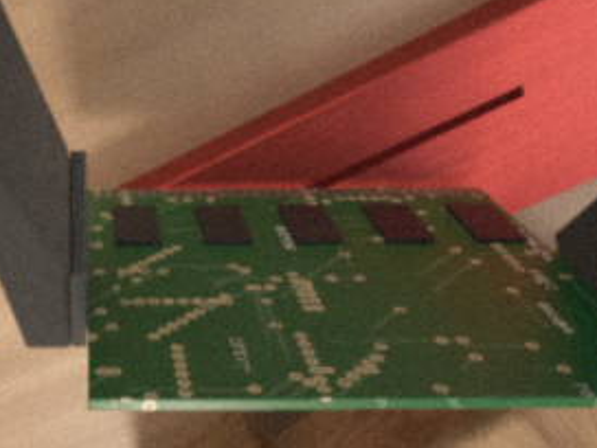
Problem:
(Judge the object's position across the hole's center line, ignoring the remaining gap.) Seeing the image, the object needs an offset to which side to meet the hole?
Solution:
The right
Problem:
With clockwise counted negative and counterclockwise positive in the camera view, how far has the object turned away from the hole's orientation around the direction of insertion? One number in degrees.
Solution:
-27°
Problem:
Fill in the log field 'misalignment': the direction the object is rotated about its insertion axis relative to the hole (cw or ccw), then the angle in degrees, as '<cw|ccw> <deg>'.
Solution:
cw 27
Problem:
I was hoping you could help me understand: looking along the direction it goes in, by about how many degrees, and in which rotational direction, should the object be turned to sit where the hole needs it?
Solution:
27° counterclockwise
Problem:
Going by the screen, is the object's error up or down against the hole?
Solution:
The error is down on the screen.
